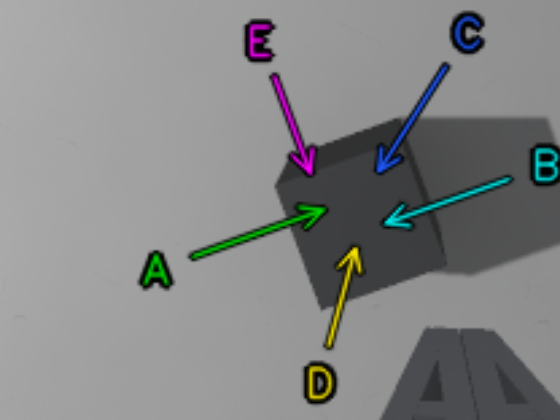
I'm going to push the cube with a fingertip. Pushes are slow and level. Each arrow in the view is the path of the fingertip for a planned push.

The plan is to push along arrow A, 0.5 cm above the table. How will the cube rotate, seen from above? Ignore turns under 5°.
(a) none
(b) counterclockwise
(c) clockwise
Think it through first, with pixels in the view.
The push goes from (192, 256) to (322, 210).
In the view, it goes mostly right.
The center of mass is at (362, 207). Projected to the push's height, it's at (364, 195).
The push's line passes through the center of mass.
Pushing right, through the center of mass, slides it with almost no turn.
Answer: a
